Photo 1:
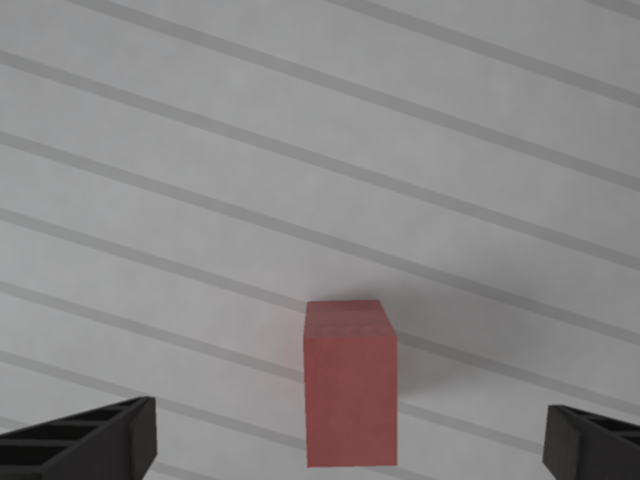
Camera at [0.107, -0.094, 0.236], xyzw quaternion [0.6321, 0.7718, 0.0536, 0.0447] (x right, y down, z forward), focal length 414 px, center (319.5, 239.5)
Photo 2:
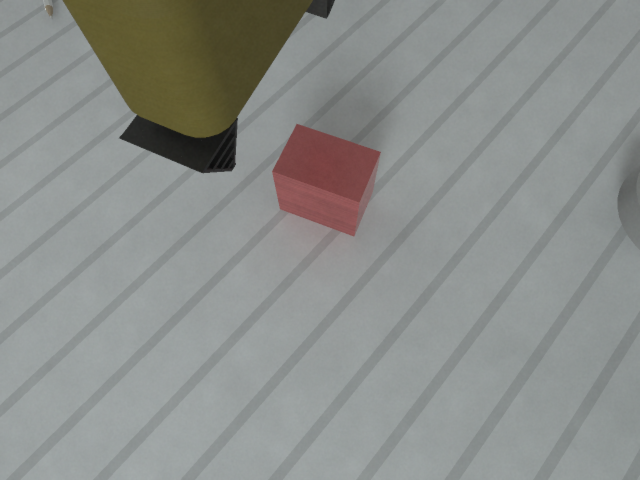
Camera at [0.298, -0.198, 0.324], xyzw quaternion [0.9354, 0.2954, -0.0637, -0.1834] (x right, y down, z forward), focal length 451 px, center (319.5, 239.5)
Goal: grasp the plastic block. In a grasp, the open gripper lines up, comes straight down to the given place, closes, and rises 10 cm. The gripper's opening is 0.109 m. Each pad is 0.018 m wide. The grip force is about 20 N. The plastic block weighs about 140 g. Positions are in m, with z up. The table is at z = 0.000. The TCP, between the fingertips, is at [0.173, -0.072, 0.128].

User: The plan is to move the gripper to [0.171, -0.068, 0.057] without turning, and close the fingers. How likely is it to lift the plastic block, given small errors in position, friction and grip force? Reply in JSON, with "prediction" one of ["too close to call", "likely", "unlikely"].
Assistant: {"prediction": "too close to call"}

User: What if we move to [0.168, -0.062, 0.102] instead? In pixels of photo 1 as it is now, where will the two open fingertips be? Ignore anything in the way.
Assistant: [217, 375] and [536, 381]

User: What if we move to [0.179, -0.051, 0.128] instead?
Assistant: [225, 457] and [608, 465]

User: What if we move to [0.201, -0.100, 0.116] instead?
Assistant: [72, 467] and [415, 474]

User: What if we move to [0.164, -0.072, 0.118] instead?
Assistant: [173, 381] and [535, 388]

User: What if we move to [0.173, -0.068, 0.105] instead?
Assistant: [194, 388] and [519, 395]

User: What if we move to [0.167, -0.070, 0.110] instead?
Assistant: [188, 377] and [527, 384]

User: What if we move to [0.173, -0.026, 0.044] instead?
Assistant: [319, 341] and [543, 346]
